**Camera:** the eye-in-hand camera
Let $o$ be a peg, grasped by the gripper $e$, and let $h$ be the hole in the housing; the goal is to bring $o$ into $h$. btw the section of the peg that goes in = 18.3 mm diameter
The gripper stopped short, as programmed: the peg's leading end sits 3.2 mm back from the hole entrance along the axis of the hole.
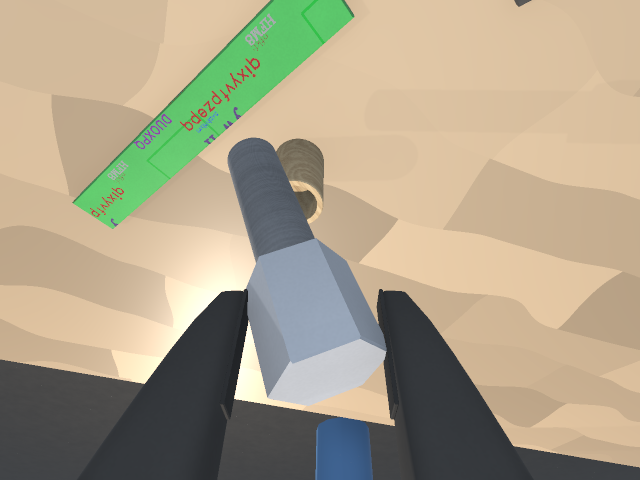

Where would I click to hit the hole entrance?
[294, 204]
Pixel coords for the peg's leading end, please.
[252, 159]
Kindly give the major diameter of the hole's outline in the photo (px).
45 px
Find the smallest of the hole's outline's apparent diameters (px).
36 px
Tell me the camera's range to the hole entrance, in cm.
15.9 cm
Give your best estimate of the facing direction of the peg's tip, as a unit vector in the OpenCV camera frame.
[-0.33, -0.69, 0.65]
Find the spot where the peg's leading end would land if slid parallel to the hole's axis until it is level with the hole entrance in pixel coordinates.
[253, 155]
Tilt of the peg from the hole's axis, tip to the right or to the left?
Left
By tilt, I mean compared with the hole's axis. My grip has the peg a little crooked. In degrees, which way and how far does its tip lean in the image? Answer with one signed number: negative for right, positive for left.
20°
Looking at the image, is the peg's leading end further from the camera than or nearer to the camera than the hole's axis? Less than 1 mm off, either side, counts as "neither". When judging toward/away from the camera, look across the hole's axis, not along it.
Nearer
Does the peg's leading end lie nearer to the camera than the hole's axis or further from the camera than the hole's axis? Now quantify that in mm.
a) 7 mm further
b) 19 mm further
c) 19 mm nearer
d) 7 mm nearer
c
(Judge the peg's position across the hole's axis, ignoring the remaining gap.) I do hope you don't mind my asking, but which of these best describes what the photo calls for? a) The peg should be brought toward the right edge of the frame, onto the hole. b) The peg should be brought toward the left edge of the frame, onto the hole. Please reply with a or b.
a
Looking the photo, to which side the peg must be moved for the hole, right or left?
Right
